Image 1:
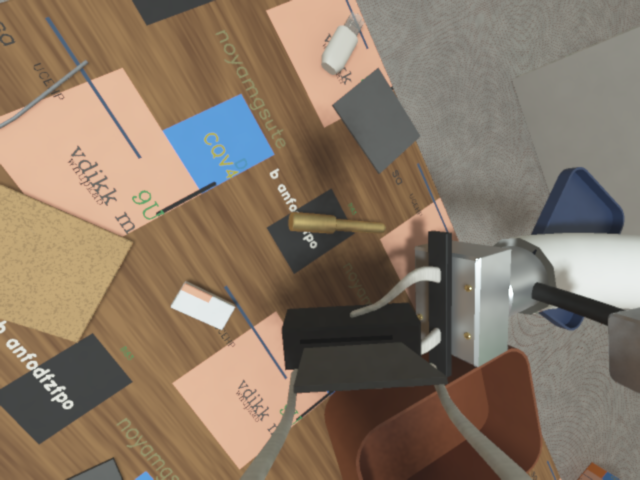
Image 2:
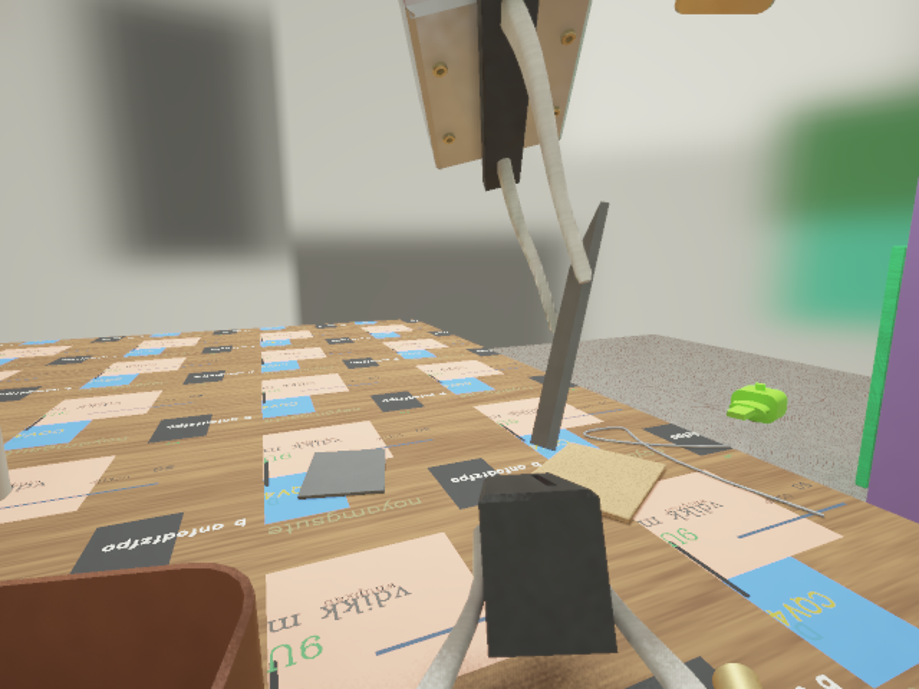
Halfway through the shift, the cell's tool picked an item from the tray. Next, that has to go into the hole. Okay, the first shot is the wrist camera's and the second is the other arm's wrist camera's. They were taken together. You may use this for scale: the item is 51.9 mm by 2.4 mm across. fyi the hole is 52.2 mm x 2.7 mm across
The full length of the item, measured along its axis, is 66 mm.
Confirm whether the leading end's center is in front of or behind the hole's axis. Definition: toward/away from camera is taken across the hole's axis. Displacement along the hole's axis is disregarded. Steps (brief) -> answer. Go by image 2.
Image 2: leading end at (540, 446), hole at (541, 479)
Image 1: leading end at (352, 347), hole at (346, 339)
Let g be the gap along the axis, d the offset away from image 2's camera, and s the offset to the right in image 2
s ≈ 0.5 mm
In image 2 it looks 9.2 mm out along the axis: 1.0 g + 0.06 d = 9.2
In image 1 it looks 2.9 mm across the axis (right is positive): -0.99 d + 0.15 s = 2.9
Solving: g = 9.4 mm, d = -2.9 mm
So: in front
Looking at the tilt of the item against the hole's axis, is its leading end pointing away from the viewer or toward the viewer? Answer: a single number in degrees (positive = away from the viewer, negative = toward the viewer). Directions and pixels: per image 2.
0
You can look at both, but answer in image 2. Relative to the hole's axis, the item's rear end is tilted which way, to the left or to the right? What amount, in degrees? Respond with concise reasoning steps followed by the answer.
Leading end at (540, 446)
50 mm back along its center line: (575, 287)
If it were straight, that would be at (525, 286)
The difference has a component of 49.8 px to the right
At about 3.24 px/mm, that's 49.8 / 3.24 = 15.4 mm
Its rear end leans asin(15.4 / 50) = 18° that way, so its leading end points to the left
So: right, 18°
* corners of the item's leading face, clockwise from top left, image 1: (304, 348), (401, 342), (401, 346), (304, 352)
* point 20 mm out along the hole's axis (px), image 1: (348, 358)
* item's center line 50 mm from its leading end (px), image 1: (364, 372)
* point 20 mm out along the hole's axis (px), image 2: (535, 411)
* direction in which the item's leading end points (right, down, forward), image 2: [-0.25, 0.96, -0.16]
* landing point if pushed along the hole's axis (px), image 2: (543, 479)
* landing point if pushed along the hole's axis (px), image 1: (351, 339)
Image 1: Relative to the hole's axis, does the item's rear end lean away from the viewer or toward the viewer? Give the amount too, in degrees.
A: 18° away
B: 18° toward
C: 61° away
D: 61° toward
B
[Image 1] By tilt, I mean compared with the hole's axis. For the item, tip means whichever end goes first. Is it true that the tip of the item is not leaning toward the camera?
Yes
